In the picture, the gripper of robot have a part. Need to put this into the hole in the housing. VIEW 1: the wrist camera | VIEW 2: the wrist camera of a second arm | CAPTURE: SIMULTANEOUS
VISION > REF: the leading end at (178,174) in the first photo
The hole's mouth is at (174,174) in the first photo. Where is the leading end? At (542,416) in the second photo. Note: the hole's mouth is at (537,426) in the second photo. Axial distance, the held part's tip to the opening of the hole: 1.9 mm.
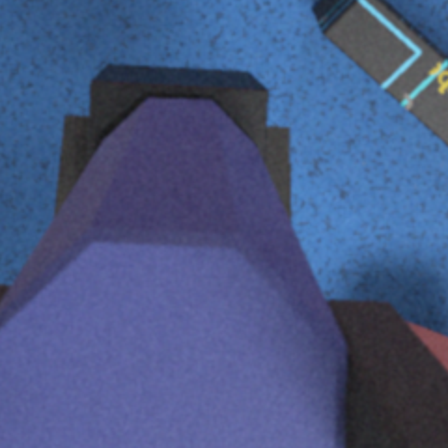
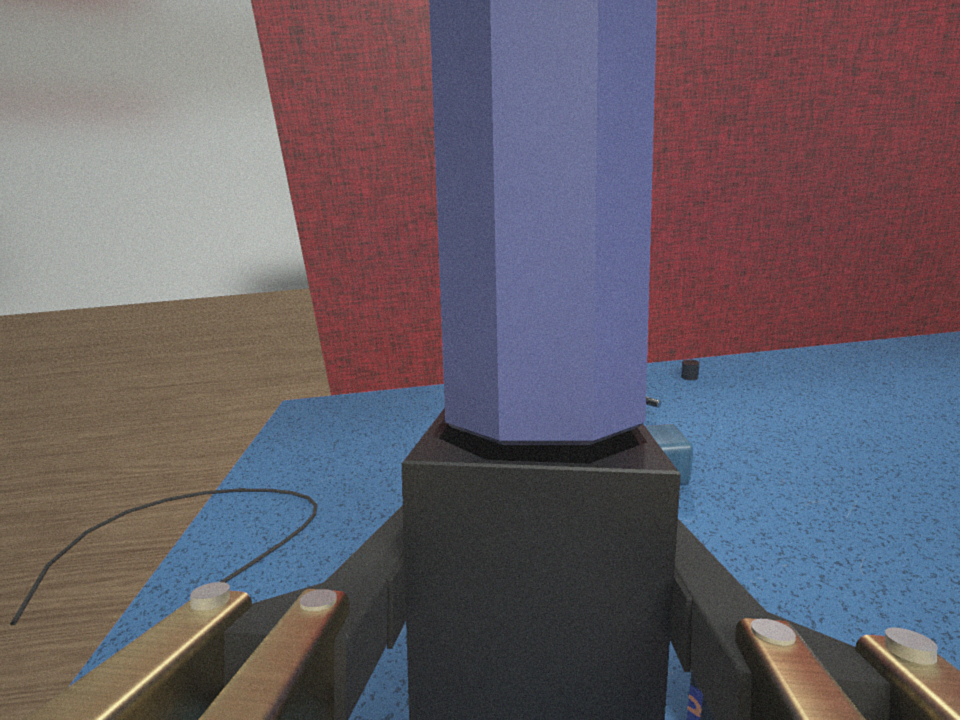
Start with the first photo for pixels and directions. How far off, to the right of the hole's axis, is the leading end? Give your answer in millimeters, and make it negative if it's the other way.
+1
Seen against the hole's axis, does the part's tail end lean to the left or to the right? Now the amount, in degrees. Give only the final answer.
1° left
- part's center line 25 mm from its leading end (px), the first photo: (176,196)
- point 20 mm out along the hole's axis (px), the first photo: (175,191)
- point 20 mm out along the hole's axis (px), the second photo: (539,328)
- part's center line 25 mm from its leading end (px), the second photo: (541,293)
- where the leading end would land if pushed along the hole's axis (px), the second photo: (542,425)
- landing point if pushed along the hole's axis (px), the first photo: (178,172)
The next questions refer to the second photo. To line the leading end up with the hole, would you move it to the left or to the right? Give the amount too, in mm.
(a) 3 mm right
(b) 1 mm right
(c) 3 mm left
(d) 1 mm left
d
